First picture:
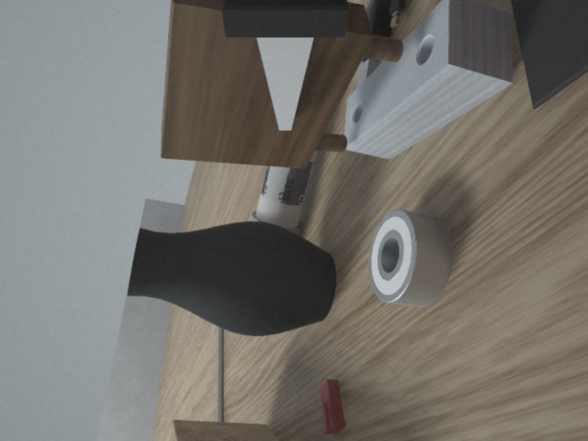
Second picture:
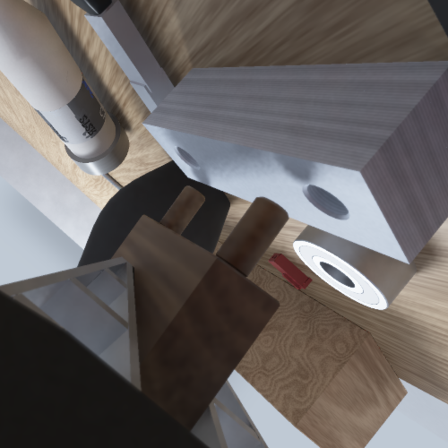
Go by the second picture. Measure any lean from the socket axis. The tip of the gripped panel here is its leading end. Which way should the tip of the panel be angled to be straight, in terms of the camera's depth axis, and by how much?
Away from the camera, 5°

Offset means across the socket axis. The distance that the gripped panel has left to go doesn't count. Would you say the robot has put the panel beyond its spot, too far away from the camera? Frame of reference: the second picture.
Yes

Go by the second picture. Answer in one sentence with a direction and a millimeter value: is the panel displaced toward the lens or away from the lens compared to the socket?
It is displaced 7.6 mm away from the lens.

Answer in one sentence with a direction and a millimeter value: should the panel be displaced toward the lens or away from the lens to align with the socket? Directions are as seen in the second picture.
It should be displaced 7.6 mm toward the lens.

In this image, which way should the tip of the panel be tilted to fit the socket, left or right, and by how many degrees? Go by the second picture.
Right, 6 degrees
